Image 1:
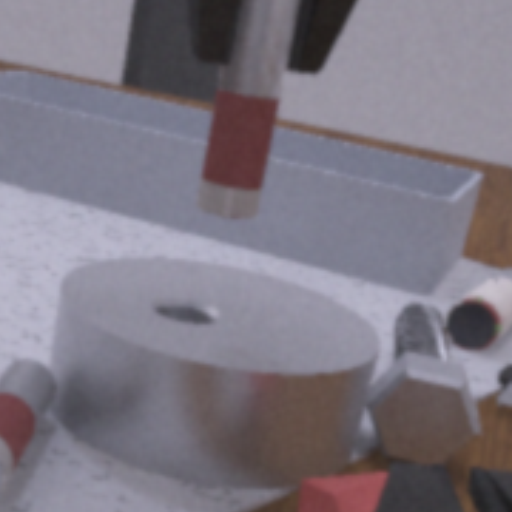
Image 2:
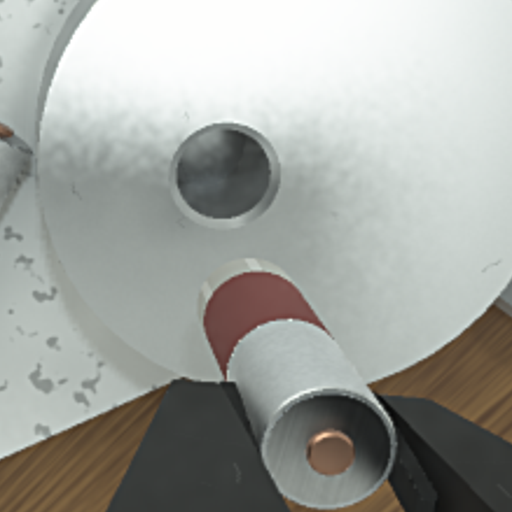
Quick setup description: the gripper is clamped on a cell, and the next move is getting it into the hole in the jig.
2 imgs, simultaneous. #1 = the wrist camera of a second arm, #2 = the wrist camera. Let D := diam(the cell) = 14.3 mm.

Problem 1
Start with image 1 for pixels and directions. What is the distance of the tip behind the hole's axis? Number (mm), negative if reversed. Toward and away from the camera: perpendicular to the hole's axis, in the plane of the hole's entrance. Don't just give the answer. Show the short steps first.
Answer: Image 1: tip at (225, 211), hole at (185, 310)
Image 2: tip at (247, 304), hole at (224, 176)
Let g be the gap along the axis, d the offset away from image 1's camera, and s the offset to the right in image 1
s ≈ 5.0 mm
In image 1 it looks 24.3 mm out along the axis: 0.95 g + 0.31 d = 24.3
In image 2 it looks -8.2 mm across the axis (right is positive): 0.9 d + 0.44 s = -8.2
Solving: g = 29.3 mm, d = -11.6 mm
So: -11.6

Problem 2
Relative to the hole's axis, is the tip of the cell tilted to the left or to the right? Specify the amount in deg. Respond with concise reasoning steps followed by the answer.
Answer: Tip at (225, 211)
30 mm back along its center line: (251, 81)
If it were straight, that would be at (251, 81)
The difference has a component of 0.0 px to the left
At about 4.52 px/mm, that's 0.0 / 4.52 = 0.0 mm
Its back end leans asin(0.0 / 30) = 0° that way
So: 0°
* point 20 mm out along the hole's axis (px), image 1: (200, 234)
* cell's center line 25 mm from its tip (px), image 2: (281, 366)
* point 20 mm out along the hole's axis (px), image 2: (245, 205)
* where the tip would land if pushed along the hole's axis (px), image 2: (216, 249)
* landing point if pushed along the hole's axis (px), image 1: (203, 329)
